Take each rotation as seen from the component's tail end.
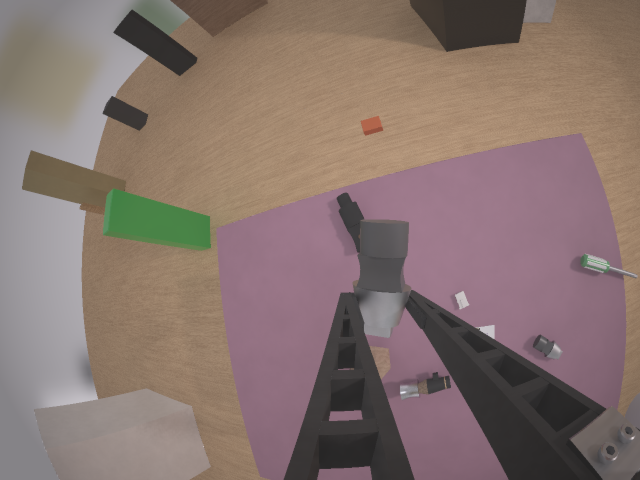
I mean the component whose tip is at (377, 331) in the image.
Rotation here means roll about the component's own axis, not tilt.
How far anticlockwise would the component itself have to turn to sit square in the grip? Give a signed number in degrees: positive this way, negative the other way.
+25

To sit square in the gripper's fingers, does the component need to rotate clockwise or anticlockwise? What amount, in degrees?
Anticlockwise, 25°
